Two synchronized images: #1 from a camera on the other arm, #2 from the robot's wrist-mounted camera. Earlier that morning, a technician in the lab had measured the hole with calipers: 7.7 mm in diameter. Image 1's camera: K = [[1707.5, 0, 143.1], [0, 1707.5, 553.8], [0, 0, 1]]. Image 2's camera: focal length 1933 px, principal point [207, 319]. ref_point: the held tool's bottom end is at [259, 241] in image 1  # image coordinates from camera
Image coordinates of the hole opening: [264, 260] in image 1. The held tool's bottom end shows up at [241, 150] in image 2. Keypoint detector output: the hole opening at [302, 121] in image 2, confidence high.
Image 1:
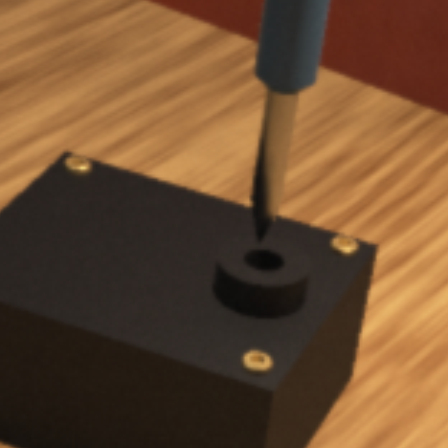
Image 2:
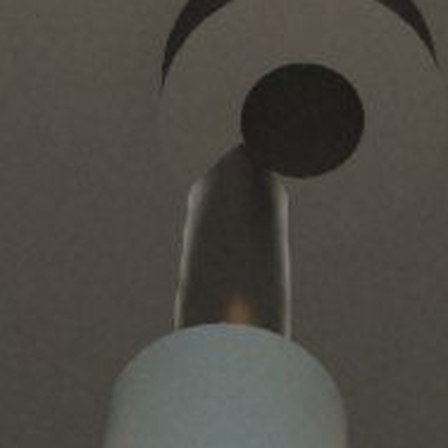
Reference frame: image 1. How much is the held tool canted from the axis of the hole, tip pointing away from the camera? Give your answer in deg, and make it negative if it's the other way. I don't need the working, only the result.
-1
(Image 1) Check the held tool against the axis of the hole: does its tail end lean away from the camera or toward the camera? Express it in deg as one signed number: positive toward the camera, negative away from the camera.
-1
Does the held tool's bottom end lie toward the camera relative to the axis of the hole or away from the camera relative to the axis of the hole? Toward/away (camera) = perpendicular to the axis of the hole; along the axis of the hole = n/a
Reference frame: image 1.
away
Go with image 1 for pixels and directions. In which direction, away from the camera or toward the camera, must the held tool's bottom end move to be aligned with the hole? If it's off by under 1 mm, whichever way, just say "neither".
toward
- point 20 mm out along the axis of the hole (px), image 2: [313, 266]
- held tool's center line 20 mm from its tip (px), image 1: [274, 144]
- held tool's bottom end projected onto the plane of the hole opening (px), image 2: [241, 140]
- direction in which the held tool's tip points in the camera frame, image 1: [-0.09, 0.77, 0.64]
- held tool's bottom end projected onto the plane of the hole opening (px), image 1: [258, 249]
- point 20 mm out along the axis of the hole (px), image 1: [278, 164]
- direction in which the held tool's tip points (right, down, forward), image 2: [0.04, -0.47, 0.88]
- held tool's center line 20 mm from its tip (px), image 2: [233, 298]
